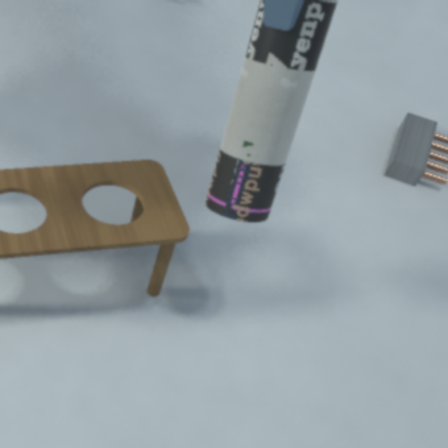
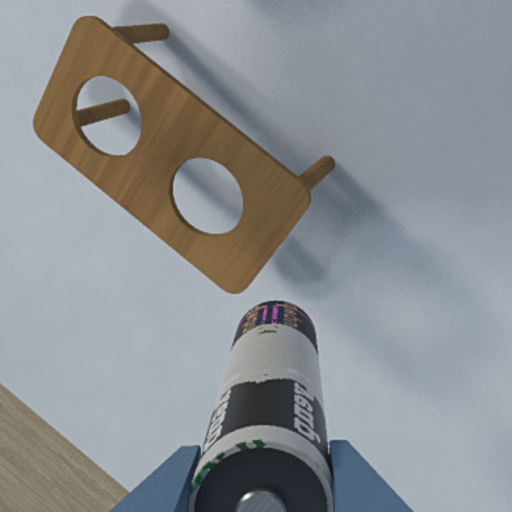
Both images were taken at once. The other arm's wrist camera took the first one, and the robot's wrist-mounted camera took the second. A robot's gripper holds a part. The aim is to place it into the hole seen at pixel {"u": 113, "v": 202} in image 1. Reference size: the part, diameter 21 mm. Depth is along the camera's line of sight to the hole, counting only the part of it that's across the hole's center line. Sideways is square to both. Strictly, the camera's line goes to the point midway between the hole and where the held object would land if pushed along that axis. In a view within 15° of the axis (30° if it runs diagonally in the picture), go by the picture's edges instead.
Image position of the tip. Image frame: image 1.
(236, 211)

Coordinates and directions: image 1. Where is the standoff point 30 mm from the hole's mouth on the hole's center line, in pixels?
(127, 130)

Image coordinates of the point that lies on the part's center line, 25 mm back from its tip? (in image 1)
(258, 136)

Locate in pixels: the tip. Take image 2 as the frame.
(276, 339)

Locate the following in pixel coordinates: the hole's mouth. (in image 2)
(205, 198)

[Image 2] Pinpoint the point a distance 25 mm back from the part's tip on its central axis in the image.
(272, 379)

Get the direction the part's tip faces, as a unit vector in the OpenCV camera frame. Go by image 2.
[-0.03, -0.12, 0.99]

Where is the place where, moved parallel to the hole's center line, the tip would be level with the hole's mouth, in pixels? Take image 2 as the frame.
(285, 326)

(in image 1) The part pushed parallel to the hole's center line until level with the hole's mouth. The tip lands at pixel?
(230, 225)

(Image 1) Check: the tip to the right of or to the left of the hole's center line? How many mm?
40.3 mm right

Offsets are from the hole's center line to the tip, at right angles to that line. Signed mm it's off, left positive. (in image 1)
-40.3 mm

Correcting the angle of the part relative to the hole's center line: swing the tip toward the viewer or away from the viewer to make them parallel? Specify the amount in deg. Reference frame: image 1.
23 degrees away

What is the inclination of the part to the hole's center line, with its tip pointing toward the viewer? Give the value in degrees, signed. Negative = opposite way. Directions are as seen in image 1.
+23

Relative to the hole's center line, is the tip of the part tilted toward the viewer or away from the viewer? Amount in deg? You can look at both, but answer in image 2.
23 degrees away

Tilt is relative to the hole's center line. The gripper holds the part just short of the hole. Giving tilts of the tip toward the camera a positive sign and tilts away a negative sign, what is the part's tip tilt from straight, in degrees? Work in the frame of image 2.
-23°
